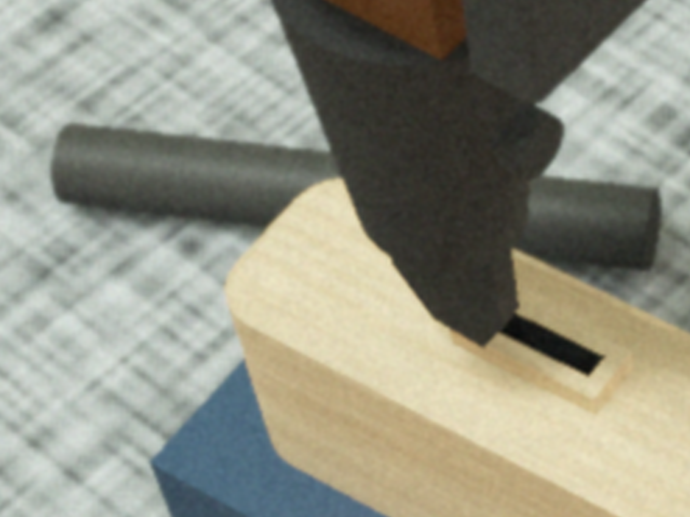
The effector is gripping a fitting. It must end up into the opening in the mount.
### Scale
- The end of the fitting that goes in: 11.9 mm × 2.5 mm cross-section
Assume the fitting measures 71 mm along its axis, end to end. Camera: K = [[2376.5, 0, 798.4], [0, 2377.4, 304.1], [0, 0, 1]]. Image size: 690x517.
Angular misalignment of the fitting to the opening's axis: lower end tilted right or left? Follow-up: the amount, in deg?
left, 1.2°
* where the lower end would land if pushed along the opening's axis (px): (464,341)
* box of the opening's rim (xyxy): [475, 300, 605, 377]
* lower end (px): (462,329)
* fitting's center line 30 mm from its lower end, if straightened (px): (415,95)

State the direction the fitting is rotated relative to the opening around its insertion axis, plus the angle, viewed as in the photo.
clockwise, 2.6°

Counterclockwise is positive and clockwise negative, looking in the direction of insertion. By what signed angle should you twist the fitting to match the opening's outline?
+2.6°
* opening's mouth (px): (540,338)

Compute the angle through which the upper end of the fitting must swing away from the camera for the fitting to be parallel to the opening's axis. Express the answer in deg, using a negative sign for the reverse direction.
0.8
